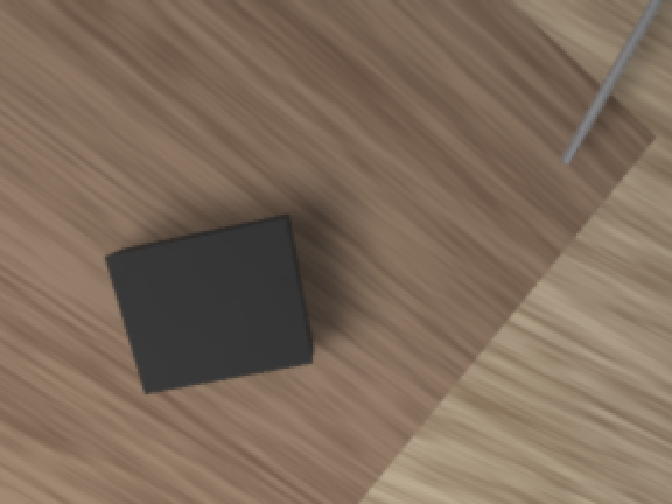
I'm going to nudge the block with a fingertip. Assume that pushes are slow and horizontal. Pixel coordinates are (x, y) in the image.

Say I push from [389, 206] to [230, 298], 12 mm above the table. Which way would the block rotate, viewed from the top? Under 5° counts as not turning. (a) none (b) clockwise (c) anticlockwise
a
